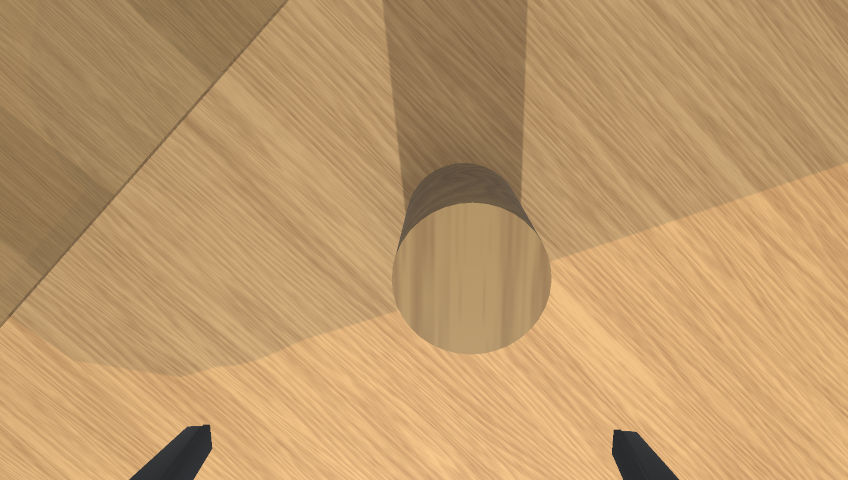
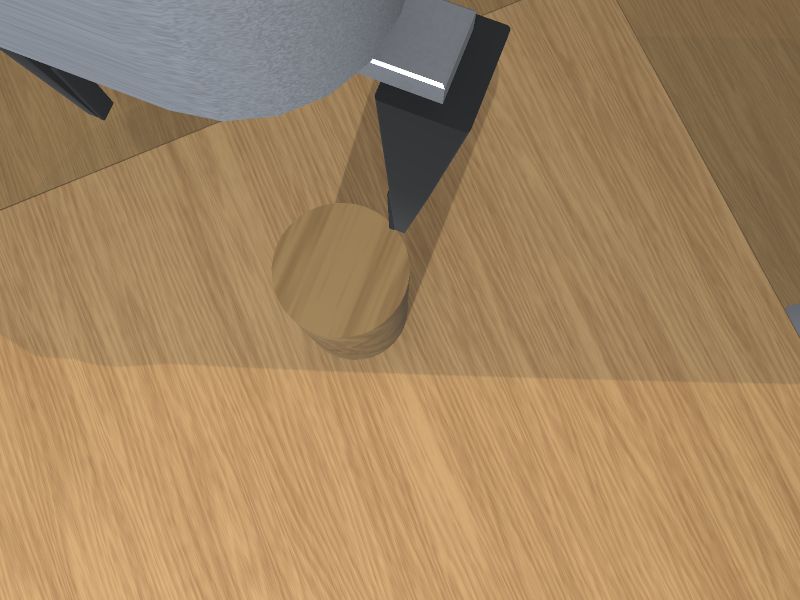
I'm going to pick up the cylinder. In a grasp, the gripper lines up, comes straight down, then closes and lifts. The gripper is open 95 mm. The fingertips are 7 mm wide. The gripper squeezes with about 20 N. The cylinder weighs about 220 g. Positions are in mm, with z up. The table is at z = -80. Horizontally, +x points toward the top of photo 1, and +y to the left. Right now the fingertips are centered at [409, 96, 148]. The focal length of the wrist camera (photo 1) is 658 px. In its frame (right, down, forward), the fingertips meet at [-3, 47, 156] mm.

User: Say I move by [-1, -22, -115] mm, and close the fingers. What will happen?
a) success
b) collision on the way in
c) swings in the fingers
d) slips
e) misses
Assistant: e

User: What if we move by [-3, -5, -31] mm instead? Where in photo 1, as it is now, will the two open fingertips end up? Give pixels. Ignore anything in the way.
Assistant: [266, 387] and [600, 390]

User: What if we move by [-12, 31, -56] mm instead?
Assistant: [179, 375] and [470, 378]

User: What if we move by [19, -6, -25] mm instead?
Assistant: [258, 322] and [615, 325]
